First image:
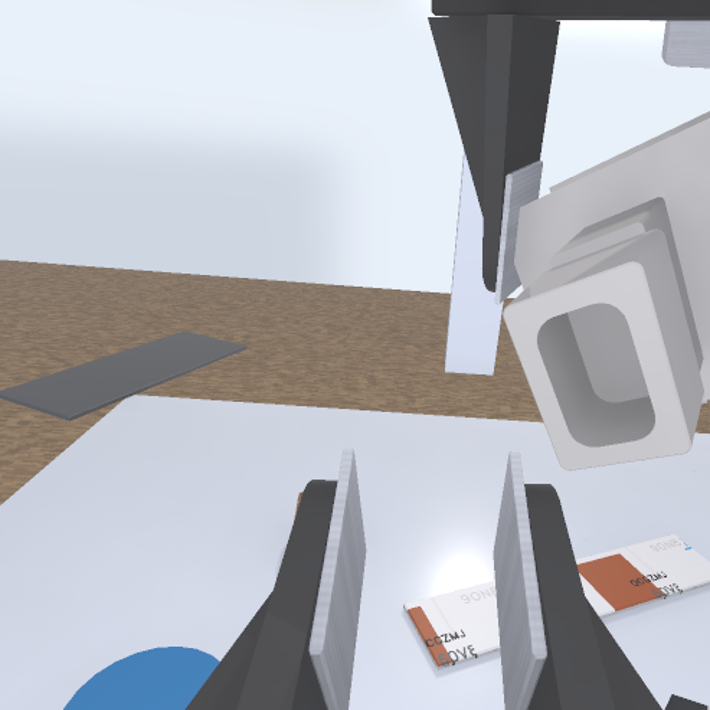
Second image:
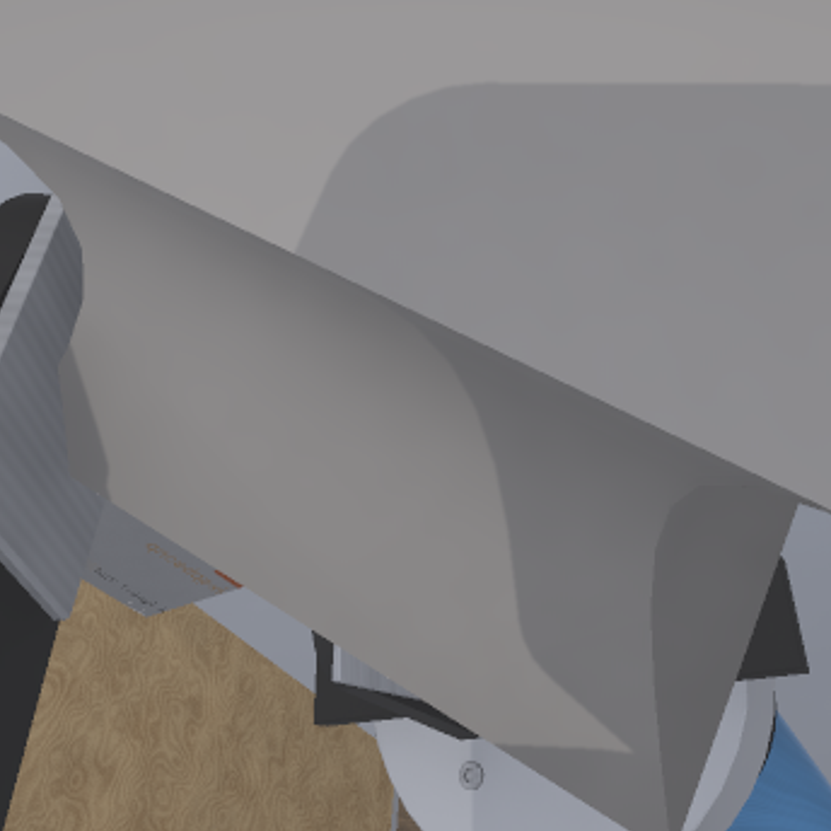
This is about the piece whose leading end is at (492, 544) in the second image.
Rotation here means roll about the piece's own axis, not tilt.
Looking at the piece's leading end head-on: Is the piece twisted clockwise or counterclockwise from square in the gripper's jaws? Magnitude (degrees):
counterclockwise, 29°
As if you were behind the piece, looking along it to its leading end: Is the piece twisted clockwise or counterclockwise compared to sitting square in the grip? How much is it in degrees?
clockwise, 29°
